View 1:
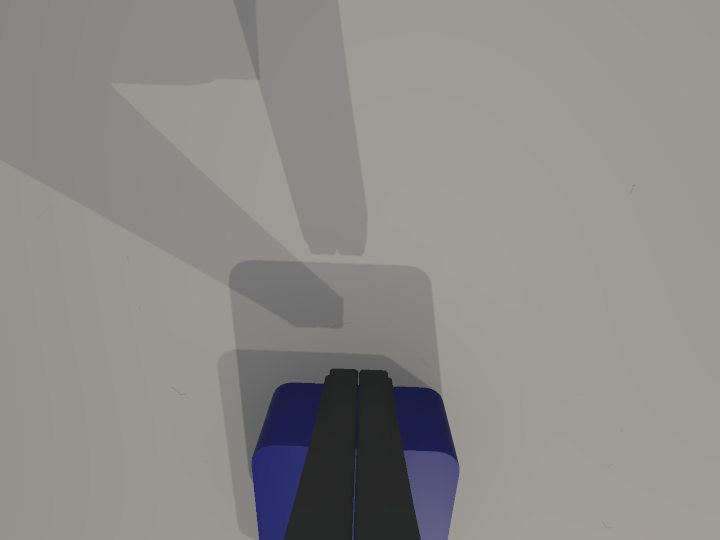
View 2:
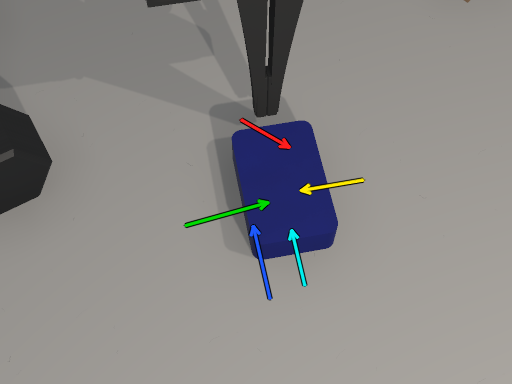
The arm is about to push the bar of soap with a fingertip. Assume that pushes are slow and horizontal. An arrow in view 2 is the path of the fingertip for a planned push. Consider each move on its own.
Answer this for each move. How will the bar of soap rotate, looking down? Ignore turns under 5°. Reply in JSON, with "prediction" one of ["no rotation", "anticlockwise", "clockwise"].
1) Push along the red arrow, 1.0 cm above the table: {"prediction": "clockwise"}
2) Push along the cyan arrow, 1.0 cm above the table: {"prediction": "no rotation"}
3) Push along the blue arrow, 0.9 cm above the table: {"prediction": "clockwise"}
